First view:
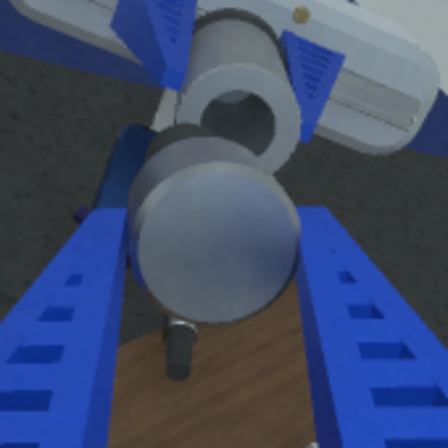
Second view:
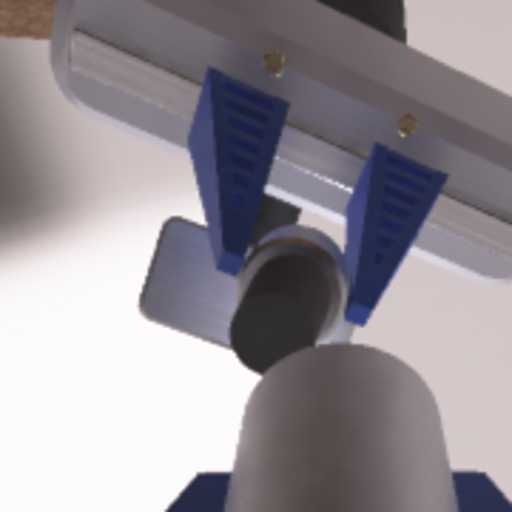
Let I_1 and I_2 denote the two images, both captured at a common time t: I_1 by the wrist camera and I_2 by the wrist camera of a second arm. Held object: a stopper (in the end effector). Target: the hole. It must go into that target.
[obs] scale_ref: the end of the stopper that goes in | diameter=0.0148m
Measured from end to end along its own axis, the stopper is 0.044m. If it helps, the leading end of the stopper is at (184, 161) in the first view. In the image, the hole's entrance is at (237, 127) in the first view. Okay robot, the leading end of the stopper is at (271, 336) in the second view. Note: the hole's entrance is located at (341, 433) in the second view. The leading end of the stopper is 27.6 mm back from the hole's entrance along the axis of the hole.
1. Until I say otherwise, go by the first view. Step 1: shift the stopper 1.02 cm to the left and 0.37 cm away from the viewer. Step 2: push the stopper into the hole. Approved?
No. That move goes the wrong way. Swing the stopper's tail end 6° to the left and 7° away from the viewer, pivoting on its tip. Shift the stopper 1.02 cm to the right and 0.37 cm away from the viewer. Then slide it straight in.
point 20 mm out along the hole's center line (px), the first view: (242, 162)
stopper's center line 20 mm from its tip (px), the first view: (196, 193)
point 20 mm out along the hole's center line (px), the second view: (341, 364)
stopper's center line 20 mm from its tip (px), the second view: (285, 306)
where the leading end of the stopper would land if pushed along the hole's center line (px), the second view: (257, 426)
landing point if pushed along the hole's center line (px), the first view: (186, 112)
